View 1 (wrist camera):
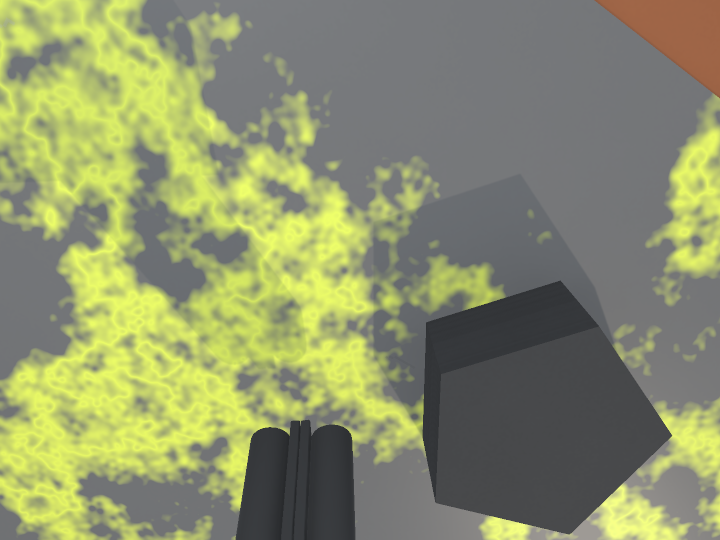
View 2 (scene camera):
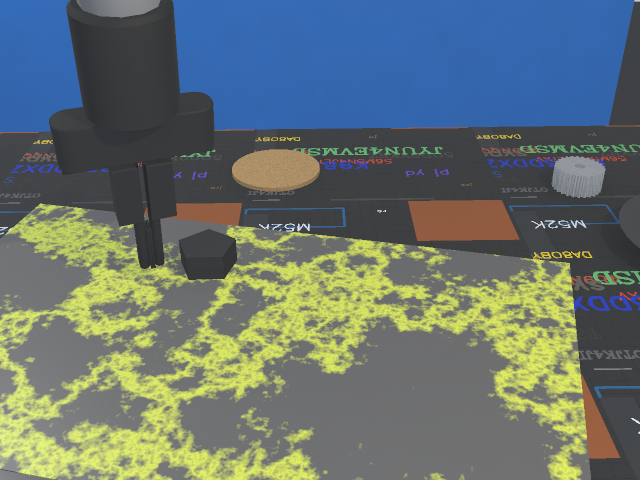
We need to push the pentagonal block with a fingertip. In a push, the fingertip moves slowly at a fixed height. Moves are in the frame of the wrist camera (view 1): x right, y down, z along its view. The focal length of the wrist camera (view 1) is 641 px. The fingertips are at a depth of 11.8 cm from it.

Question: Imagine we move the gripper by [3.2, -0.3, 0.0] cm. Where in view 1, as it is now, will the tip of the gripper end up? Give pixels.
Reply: [474, 429]

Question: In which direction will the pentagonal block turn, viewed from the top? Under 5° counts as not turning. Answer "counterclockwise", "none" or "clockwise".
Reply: none

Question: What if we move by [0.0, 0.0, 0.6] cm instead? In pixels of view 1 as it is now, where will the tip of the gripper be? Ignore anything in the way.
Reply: [305, 437]

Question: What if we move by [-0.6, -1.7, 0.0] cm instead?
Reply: [271, 351]

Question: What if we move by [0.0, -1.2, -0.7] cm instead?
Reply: [299, 386]

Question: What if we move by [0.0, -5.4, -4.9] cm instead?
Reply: [262, 65]

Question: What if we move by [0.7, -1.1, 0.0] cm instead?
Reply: [340, 383]
